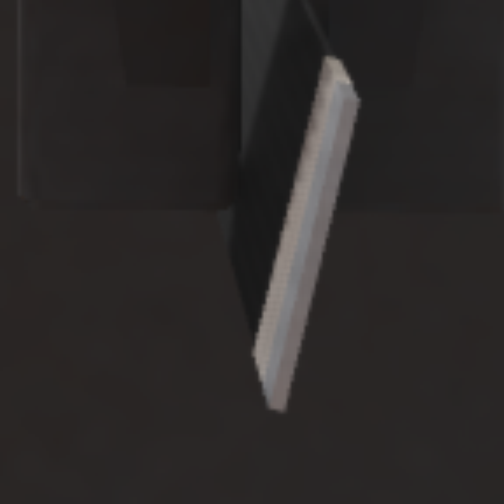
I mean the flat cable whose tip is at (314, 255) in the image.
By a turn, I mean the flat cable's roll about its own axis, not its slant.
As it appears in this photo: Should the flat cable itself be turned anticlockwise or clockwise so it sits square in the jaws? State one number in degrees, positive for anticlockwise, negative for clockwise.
13
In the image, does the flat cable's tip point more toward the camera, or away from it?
toward
